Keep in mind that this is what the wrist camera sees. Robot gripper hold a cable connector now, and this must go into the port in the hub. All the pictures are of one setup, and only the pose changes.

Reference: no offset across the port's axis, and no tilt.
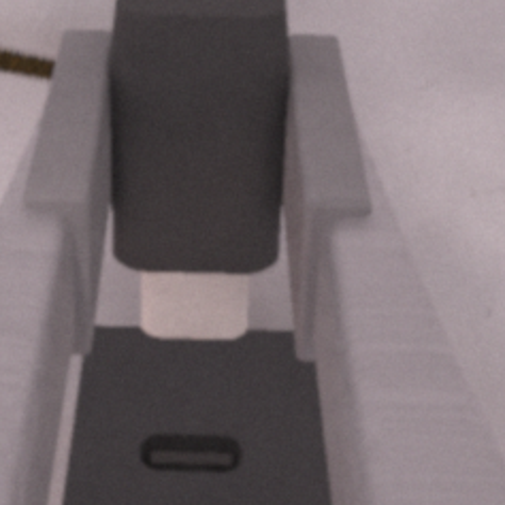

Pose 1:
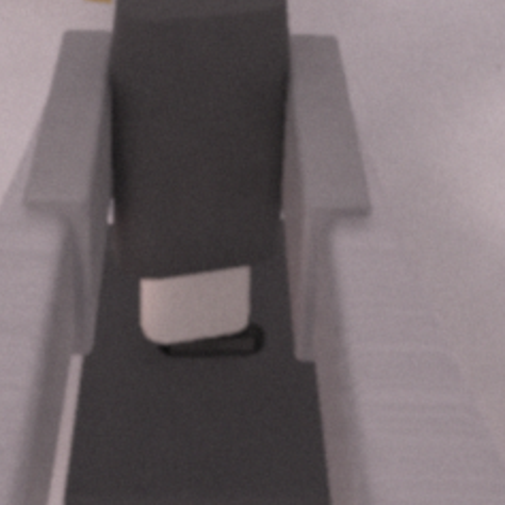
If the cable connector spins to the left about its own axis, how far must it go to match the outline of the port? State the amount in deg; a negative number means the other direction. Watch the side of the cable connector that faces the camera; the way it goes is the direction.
17.0
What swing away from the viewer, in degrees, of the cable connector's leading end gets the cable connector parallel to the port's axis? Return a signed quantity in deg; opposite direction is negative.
0.9
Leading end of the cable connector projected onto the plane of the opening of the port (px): (195, 340)
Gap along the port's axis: 2.5 mm

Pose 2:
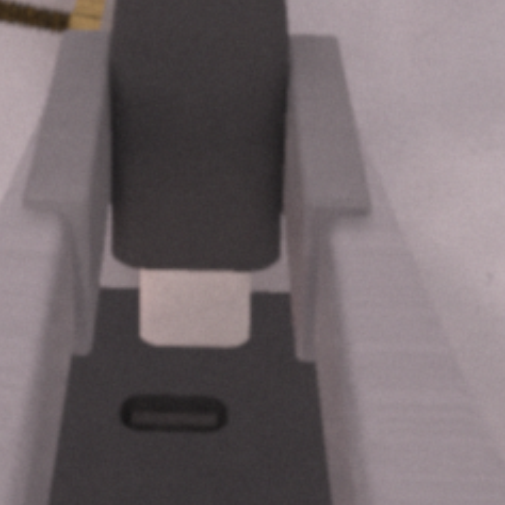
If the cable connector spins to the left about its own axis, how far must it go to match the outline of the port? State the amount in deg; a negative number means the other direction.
0.1
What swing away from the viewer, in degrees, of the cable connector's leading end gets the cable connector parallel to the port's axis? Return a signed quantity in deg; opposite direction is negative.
7.1
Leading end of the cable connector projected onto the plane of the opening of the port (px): (192, 405)
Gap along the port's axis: 10.2 mm

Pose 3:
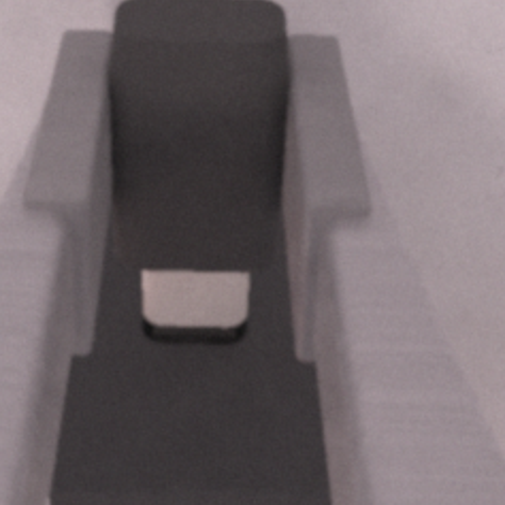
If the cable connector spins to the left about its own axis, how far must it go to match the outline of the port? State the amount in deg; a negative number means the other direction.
0.0
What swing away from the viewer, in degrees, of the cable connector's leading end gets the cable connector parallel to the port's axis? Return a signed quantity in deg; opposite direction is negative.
-0.3
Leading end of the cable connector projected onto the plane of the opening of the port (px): (194, 325)
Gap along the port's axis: 2.8 mm

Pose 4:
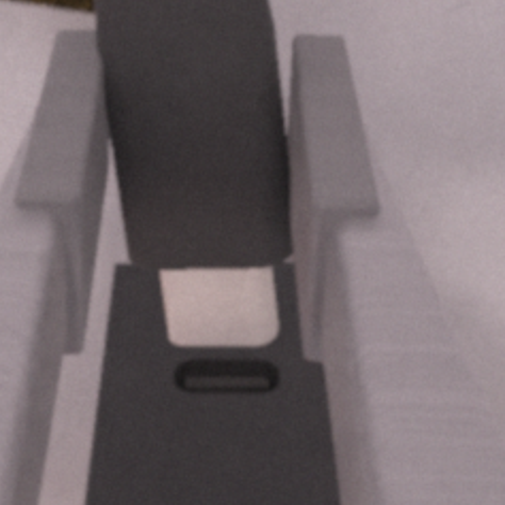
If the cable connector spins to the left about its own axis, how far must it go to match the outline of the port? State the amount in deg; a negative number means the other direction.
-11.1
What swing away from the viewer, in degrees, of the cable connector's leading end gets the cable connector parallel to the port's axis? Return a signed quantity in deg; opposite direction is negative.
7.9
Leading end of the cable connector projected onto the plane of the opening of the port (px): (224, 400)
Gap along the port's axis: 9.1 mm

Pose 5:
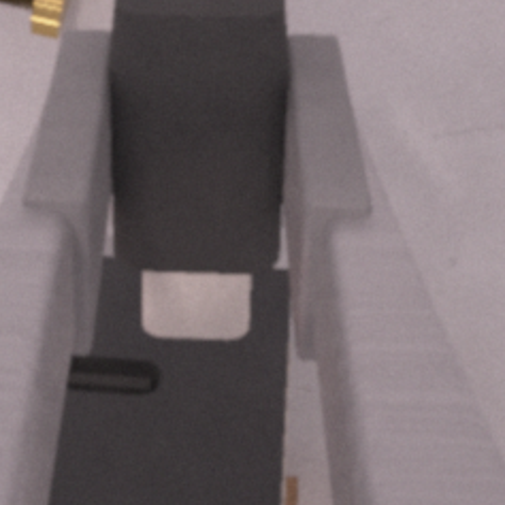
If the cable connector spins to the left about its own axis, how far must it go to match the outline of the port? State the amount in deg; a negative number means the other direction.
3.3
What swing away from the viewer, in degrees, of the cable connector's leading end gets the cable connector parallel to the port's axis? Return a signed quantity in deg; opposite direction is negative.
0.1
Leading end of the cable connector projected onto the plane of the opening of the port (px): (194, 385)
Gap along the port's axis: 9.2 mm

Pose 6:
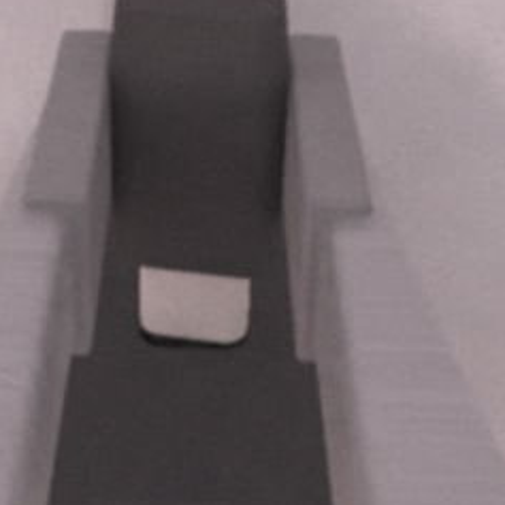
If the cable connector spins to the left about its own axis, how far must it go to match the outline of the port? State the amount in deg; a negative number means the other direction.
-9.2
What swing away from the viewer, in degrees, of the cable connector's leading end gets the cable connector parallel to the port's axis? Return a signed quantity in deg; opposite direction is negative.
9.6
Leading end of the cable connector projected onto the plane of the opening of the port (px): (193, 327)
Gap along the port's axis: 0.7 mm

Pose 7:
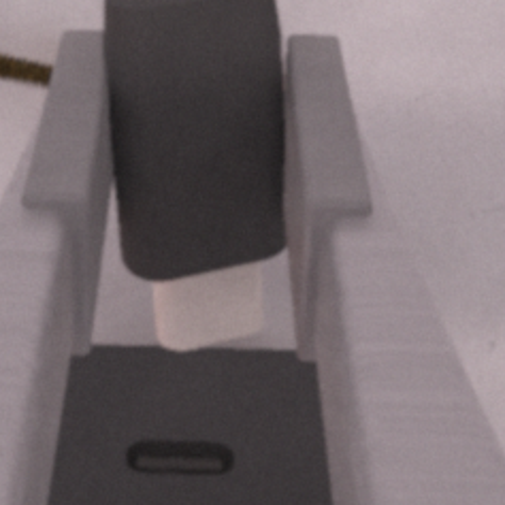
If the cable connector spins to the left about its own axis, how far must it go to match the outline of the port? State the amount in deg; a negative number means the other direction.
19.2
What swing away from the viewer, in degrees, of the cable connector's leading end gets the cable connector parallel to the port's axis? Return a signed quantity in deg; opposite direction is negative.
-2.4
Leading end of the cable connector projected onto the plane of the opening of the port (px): (207, 442)
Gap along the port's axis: 14.8 mm
